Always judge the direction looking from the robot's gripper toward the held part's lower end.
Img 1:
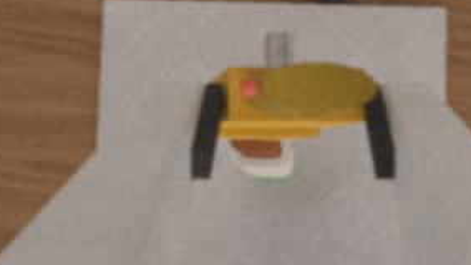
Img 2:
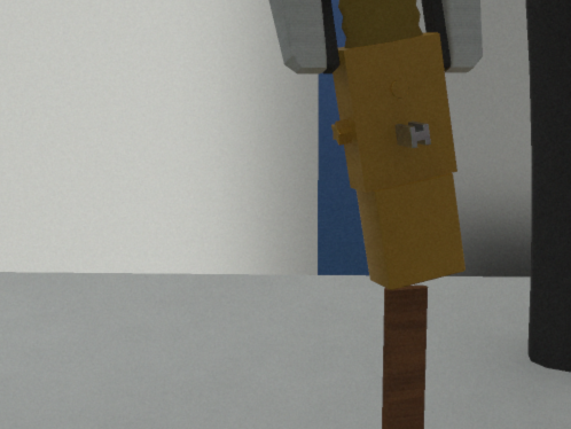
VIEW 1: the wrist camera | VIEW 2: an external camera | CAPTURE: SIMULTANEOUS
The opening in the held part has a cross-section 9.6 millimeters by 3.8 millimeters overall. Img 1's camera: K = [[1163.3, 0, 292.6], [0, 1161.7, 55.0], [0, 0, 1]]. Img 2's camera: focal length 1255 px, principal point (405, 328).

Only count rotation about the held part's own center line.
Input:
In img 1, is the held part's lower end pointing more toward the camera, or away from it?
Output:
away
